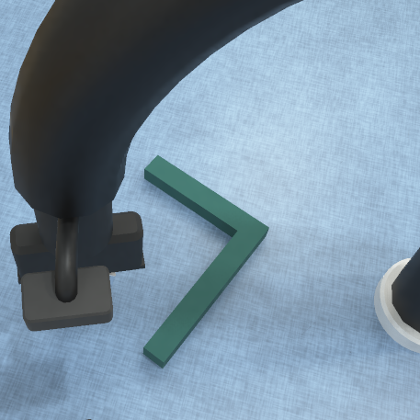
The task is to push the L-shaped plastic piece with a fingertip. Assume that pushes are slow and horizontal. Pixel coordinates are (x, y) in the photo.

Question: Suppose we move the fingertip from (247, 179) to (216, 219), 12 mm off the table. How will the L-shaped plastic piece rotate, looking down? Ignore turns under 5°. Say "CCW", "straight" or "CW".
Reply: straight
